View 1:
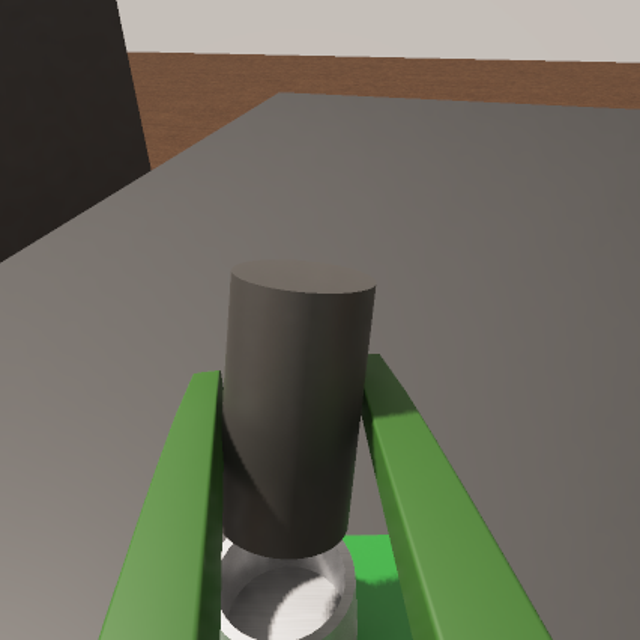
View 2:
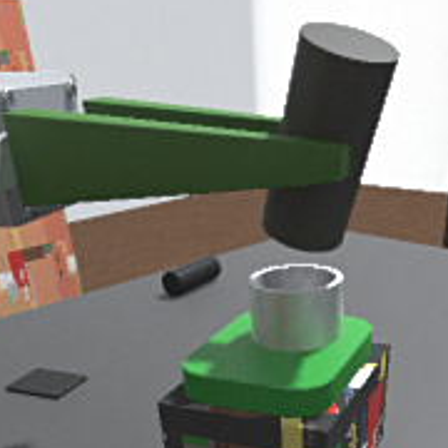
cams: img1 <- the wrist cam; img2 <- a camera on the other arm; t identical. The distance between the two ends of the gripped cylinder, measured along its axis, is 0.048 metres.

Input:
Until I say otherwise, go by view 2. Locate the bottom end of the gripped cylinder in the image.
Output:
(302, 229)
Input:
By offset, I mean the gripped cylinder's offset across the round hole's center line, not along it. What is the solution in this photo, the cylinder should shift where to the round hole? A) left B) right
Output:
A
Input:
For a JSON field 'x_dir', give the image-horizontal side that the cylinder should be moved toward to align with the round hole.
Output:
left
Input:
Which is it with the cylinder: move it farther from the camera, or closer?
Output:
Move it farther from the camera, 3 mm.
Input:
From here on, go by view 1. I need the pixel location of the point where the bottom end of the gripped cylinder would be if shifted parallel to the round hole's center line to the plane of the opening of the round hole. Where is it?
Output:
(288, 562)
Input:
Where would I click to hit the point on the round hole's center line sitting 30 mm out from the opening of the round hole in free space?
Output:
(266, 475)
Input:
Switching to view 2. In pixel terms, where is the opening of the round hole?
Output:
(295, 277)
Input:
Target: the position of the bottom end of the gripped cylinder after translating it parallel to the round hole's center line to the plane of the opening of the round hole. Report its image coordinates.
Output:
(302, 279)
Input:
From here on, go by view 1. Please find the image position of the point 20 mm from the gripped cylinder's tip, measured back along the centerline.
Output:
(290, 420)
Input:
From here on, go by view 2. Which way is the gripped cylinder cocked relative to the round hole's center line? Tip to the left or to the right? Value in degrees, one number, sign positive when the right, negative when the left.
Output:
-14
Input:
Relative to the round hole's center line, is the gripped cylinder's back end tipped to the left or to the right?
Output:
Right
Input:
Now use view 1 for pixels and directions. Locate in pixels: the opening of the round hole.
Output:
(280, 576)
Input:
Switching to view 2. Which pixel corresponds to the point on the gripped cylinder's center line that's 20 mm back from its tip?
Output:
(319, 161)
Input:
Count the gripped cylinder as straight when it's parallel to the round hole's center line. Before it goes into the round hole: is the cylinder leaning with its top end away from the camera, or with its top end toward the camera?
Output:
toward
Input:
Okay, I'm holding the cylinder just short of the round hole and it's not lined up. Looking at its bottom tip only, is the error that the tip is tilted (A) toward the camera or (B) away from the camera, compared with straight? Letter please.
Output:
B
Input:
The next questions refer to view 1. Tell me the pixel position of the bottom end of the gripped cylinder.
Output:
(282, 515)
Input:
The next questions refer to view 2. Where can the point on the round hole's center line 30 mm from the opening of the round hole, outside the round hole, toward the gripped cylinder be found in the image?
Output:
(294, 173)
